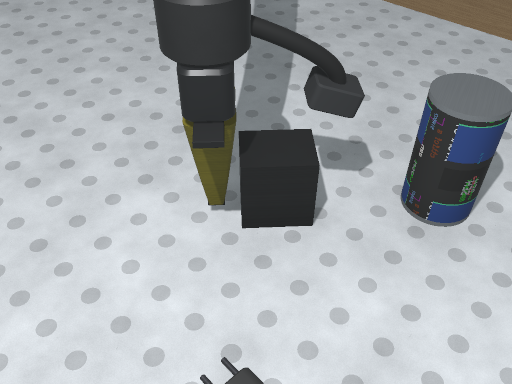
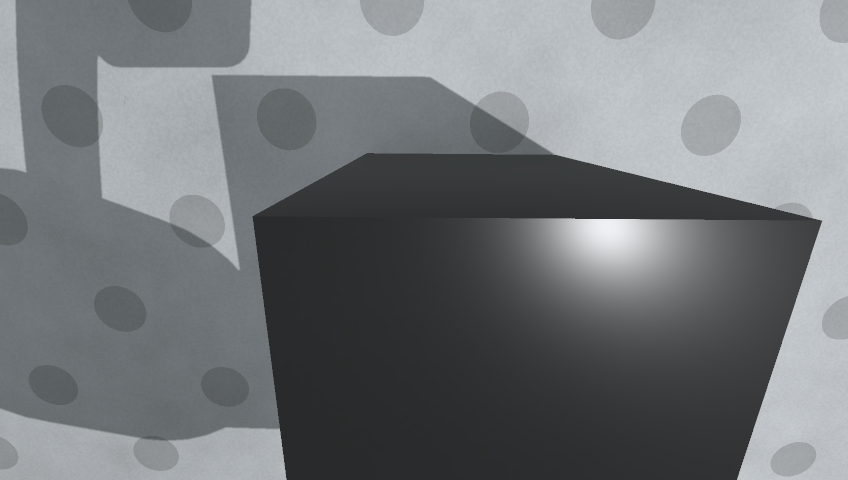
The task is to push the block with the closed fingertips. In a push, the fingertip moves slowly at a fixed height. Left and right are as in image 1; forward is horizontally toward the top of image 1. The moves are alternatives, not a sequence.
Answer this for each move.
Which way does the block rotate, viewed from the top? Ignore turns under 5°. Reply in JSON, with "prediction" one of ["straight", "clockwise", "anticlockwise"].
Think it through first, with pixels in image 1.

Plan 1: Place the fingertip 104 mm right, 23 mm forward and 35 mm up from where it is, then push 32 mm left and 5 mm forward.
Center of mass: (276, 179)
Path: (328, 155) to (293, 152)
Looking along the push, its line passes 28 mm right of the center of mass.
Pushing on the right turns it counterclockwise.
Answer: {"prediction": "anticlockwise"}

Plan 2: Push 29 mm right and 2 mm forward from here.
Center of mass: (276, 179)
Path: (216, 200) to (247, 199)
The line of the push goes through the center of mass.
That leaves almost no lever to turn it.
Answer: {"prediction": "straight"}
